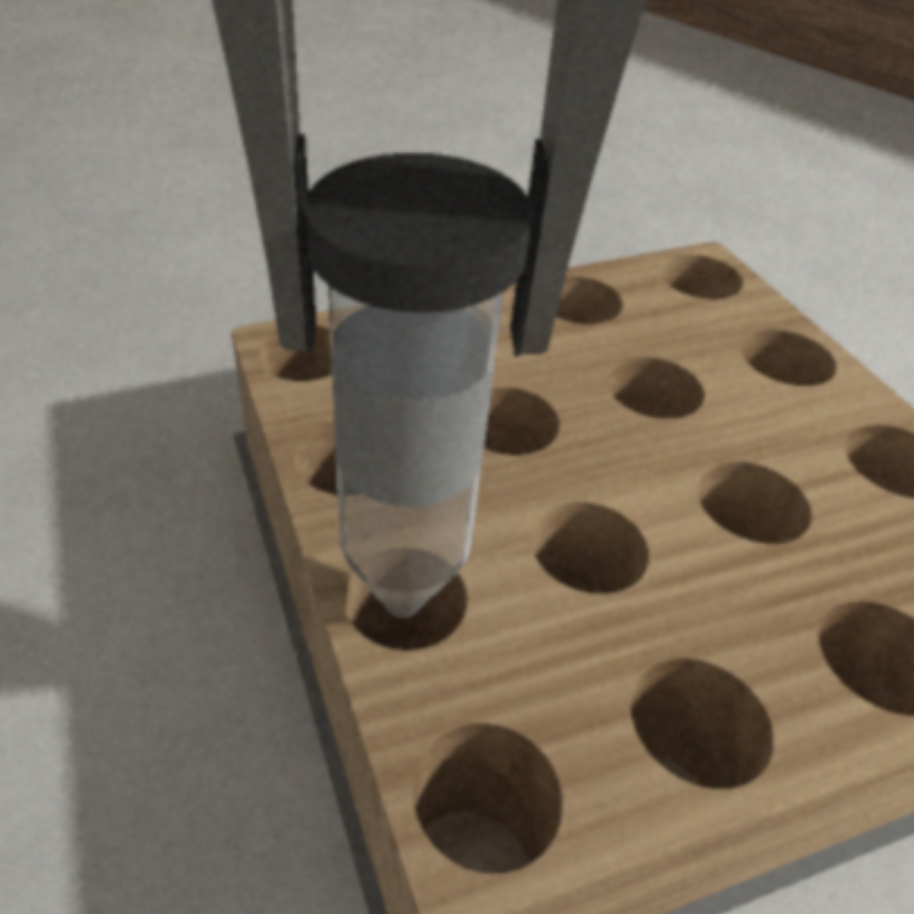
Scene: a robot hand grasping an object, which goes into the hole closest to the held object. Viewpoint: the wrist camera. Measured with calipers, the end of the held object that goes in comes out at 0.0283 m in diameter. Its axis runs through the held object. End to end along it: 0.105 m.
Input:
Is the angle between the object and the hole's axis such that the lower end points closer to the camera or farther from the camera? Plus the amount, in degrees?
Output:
0 degrees

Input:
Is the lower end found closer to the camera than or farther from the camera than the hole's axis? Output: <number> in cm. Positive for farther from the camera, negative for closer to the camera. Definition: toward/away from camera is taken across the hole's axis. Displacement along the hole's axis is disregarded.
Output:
-0.35

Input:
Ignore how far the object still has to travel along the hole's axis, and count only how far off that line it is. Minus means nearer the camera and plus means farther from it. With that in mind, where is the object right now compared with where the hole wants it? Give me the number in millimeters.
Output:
-3.5 mm
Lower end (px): [402, 604]
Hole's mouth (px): [405, 596]
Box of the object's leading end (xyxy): [387, 592, 417, 617]
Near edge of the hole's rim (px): [403, 650]
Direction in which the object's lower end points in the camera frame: [-0.02, 0.72, 0.70]
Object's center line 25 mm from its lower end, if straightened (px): [405, 537]
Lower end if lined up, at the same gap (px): [405, 592]
